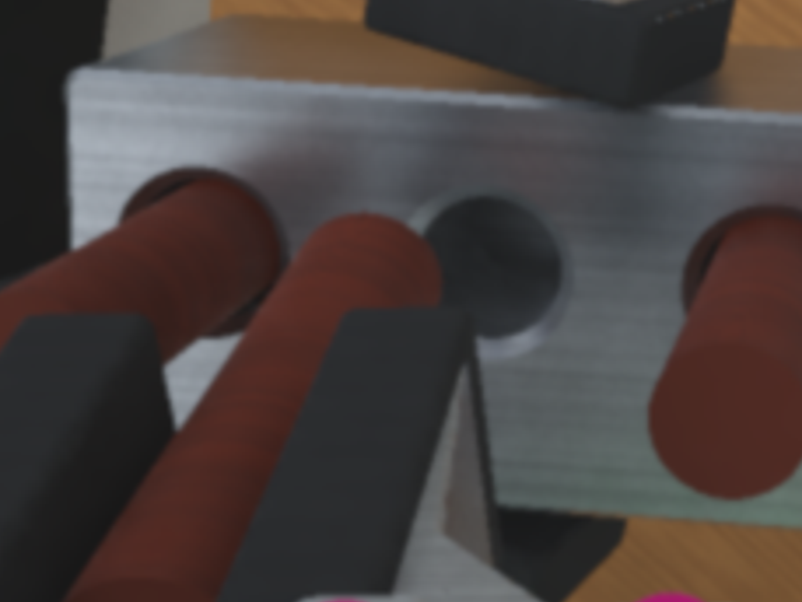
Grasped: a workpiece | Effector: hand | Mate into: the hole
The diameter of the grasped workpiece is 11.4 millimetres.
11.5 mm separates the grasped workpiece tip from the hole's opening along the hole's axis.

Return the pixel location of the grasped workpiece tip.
[369, 279]
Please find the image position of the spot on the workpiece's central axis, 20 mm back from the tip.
[295, 410]
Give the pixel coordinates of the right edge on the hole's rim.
[558, 274]
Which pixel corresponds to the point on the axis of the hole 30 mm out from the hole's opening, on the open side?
[364, 407]
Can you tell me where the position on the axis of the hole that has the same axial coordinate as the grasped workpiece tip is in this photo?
[444, 317]
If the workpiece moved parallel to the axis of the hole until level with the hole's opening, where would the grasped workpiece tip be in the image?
[414, 237]
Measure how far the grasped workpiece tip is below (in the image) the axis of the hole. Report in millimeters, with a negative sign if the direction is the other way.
-3.0
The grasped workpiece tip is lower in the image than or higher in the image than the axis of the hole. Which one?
Higher
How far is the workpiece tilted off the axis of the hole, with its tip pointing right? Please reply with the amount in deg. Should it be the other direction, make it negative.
-5
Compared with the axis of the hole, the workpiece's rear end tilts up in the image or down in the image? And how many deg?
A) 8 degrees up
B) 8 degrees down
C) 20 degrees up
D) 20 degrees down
B
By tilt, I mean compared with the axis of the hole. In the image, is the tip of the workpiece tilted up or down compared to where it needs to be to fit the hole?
up
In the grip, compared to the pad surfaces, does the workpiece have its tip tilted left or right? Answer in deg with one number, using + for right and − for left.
0
